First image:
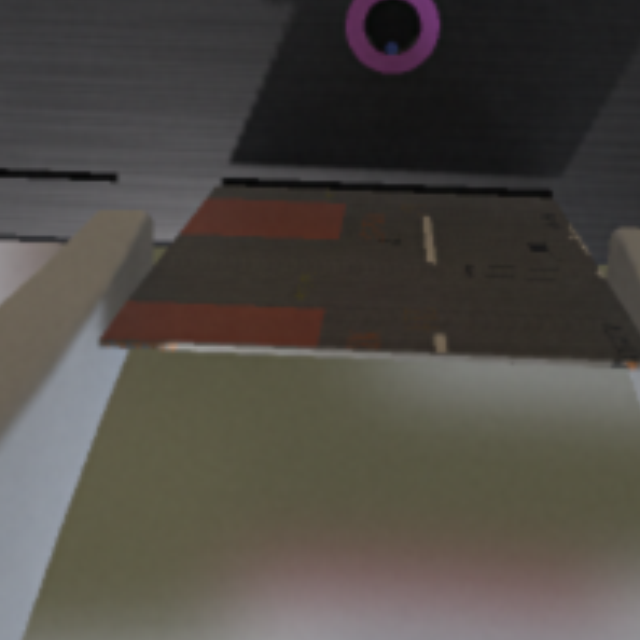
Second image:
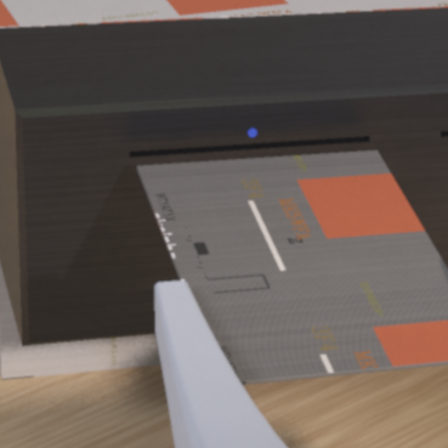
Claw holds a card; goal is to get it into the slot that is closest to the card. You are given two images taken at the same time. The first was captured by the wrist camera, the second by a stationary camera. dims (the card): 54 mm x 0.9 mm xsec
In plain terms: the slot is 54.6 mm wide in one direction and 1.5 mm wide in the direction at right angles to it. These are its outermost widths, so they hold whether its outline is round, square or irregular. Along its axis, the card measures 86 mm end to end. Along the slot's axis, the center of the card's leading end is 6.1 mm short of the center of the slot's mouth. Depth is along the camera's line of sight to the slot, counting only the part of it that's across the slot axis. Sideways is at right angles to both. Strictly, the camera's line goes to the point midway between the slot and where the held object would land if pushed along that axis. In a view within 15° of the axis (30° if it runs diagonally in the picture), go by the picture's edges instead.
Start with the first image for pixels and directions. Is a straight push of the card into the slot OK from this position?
Yes. It's lined up and straight, so guide it straight in.
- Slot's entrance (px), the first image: (386, 188)
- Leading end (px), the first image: (384, 194)
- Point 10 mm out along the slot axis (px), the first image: (385, 199)
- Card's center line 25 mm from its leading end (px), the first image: (382, 226)
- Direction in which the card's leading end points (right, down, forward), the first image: [0.03, -0.24, 0.97]
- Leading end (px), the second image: (258, 159)
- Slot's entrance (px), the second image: (251, 146)
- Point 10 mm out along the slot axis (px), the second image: (262, 167)
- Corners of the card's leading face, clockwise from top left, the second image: (143, 165), (370, 150), (370, 153), (143, 168)
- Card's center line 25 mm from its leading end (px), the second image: (285, 214)
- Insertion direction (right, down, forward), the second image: [-0.30, -0.55, 0.78]
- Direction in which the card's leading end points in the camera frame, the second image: [-0.30, -0.55, 0.78]
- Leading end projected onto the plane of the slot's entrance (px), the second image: (252, 146)
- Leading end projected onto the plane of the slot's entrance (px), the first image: (385, 187)
